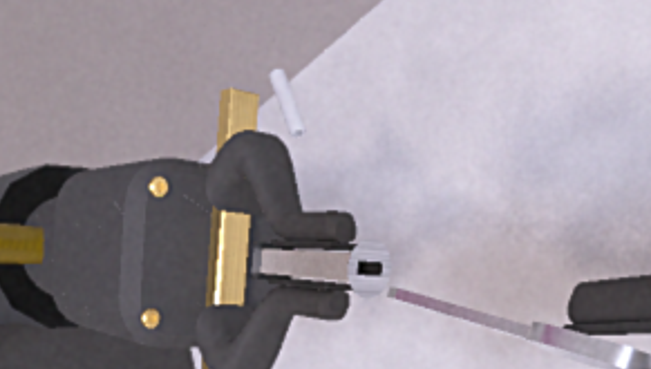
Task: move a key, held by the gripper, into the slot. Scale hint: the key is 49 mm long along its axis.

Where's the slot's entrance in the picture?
(369, 268)
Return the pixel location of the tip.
(390, 293)
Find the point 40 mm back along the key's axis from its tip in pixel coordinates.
(599, 354)
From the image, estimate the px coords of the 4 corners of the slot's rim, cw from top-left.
(357, 260), (382, 262), (381, 276), (356, 275)
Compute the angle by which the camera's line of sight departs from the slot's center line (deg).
45°
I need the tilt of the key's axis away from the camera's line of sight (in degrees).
61°
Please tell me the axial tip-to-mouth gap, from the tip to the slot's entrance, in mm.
6 mm
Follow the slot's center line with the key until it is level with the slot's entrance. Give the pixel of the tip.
(368, 290)
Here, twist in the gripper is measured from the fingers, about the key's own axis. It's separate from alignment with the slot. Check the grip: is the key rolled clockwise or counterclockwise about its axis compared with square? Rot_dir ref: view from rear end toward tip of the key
clockwise
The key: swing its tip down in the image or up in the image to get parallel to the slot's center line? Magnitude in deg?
down, 9°
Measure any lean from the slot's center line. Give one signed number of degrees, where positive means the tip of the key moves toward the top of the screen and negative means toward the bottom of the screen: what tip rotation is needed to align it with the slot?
-9
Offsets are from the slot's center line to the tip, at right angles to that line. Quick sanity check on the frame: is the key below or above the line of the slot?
Below
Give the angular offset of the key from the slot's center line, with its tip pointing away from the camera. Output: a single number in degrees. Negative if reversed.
-13
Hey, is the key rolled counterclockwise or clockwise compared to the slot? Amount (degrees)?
clockwise, 13°
